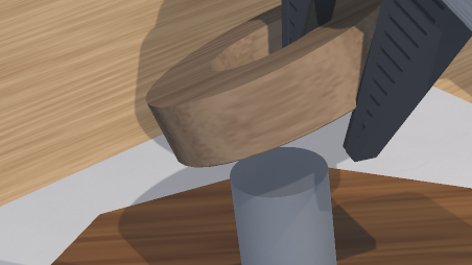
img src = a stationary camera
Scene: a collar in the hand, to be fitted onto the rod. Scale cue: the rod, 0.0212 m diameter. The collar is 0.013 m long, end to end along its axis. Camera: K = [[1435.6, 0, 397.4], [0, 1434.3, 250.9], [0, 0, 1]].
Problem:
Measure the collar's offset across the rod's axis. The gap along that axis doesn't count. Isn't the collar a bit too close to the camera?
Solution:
Yes

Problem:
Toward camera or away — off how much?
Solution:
10 mm toward the camera.

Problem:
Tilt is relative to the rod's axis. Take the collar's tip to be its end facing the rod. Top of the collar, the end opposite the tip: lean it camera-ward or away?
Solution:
Camera-ward

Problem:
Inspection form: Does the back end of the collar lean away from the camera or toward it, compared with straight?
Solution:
The back end leans 13° away from the camera.

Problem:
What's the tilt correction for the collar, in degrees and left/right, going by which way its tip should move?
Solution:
20° left

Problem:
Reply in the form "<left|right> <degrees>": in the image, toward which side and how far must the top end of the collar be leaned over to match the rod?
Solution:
right 20

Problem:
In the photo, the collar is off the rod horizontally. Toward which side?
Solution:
The right side
